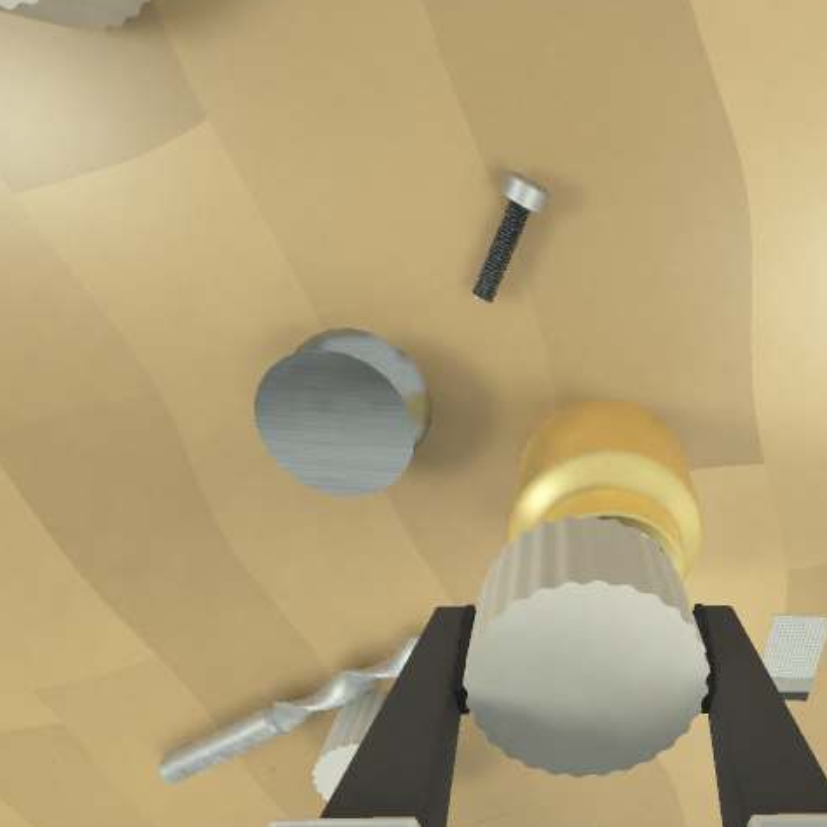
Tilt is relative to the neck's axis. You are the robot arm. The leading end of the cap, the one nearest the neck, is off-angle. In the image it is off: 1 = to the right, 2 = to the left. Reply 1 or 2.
2

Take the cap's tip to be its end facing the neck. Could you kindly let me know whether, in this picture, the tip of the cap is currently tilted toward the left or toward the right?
The tip is tilted toward the left.

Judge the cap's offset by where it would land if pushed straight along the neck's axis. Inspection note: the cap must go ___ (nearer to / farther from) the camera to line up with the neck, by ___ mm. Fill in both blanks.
Farther from, 4 mm

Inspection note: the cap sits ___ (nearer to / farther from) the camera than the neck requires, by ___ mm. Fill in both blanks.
Nearer to, 4 mm

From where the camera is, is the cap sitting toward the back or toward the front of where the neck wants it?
front

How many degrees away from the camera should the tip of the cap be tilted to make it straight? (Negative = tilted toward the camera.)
-5°

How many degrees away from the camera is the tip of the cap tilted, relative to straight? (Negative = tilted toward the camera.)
5°

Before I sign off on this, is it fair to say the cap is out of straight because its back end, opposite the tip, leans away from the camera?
No

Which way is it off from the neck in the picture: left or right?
Left
